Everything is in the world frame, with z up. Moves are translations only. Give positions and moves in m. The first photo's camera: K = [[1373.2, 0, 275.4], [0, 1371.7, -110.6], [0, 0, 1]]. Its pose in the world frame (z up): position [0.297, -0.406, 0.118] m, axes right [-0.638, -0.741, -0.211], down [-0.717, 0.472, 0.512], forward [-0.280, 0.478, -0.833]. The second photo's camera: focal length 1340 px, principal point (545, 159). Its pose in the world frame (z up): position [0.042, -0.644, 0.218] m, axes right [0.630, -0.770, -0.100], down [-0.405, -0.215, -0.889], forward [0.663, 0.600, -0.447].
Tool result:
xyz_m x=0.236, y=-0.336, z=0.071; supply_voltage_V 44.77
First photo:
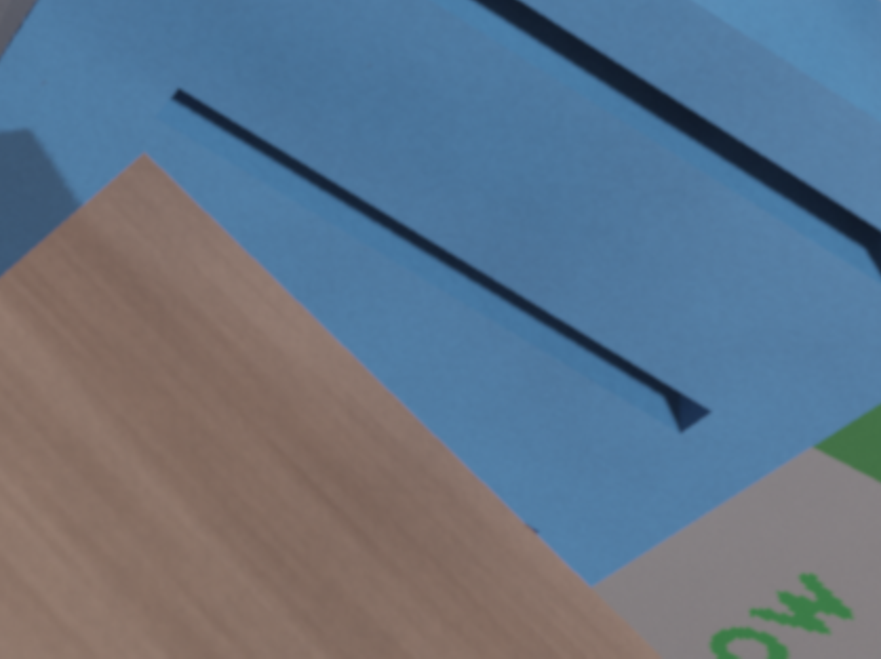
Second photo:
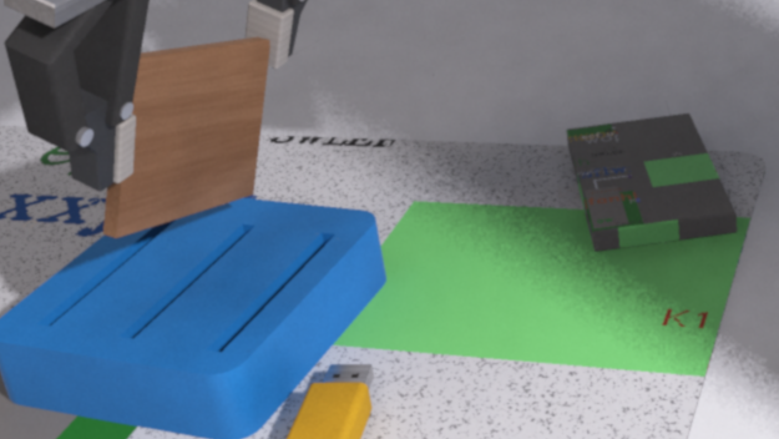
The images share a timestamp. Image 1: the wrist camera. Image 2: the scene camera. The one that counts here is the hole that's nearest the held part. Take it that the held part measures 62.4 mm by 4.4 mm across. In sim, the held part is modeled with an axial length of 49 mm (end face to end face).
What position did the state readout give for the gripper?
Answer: x=0.236, y=-0.336, z=0.071
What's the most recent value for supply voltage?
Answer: 44.77 V
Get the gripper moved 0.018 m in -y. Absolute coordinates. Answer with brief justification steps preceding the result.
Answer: Now at x=0.236, y=-0.336, z=0.071
Move by x=0.000, y=-0.018, z=0.000
x: 0.236 + 0.000 = 0.236
y: -0.336 - 0.018 = -0.354
z: 0.071 + 0.000 = 0.071
Answer: x=0.236, y=-0.354, z=0.071
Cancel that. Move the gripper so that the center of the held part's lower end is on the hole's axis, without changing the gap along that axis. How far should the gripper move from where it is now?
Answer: x=-0.003, y=0.000, z=0.000
